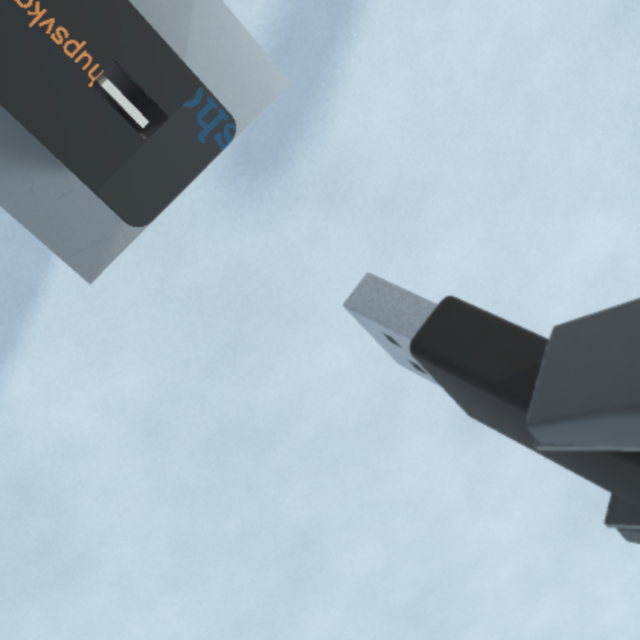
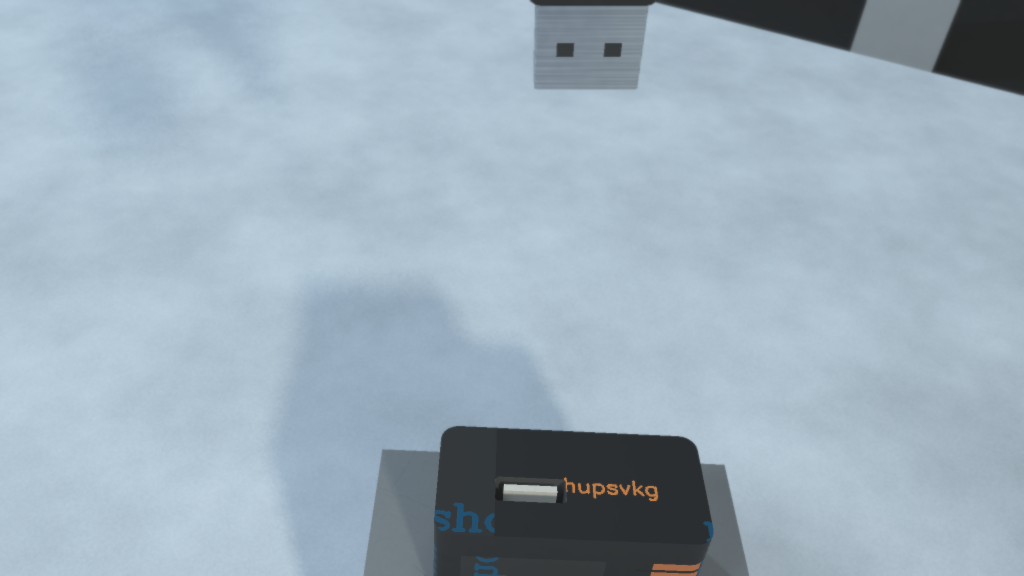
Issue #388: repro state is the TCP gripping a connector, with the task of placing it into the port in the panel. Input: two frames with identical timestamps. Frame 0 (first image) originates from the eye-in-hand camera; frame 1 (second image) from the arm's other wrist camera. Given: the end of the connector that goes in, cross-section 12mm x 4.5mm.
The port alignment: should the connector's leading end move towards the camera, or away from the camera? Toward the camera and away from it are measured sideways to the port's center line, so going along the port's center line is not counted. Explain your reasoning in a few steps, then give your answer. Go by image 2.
Image 2: tip at x=584, y=78, port at x=530, y=489
Image 1: tip at x=383, y=319, port at x=131, y=101
Let g be the gap along the axis, d the offset away from image 2's camera, and s the offset to the right in image 2
s ≈ 0.2 mm
In image 2 it looks 47.6 mm out along the axis: 0.6 g + 0.8 d = 47.6
In image 1 it looks -1.2 mm across the axis (down is positive): 0.99 d - 0.17 s = -1.2
Solving: g = 80.9 mm, d = -1.2 mm
Answer: Away

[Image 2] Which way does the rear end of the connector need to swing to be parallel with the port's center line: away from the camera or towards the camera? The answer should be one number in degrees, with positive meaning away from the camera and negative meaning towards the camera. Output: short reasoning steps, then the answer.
If it were straight, the connector would be seen about 63° from end-on
It's seen about 52° from end-on
Its rear end leans 63 - 52 = 11° towards the camera, so its tip points away from the camera
Answer: 11
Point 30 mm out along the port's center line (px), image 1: x=202, y=167
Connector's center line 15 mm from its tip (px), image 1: x=478, y=366
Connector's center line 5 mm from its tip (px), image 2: x=587, y=42
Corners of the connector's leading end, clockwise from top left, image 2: x=533, y=66, x=633, y=66, x=637, y=90, x=533, y=90
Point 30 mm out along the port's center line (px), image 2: x=545, y=372
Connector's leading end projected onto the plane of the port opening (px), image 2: x=531, y=495
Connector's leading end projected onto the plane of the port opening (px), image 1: x=136, y=95

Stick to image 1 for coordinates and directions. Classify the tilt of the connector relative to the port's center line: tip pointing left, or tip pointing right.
Left

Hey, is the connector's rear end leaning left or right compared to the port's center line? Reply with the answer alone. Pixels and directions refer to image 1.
Right
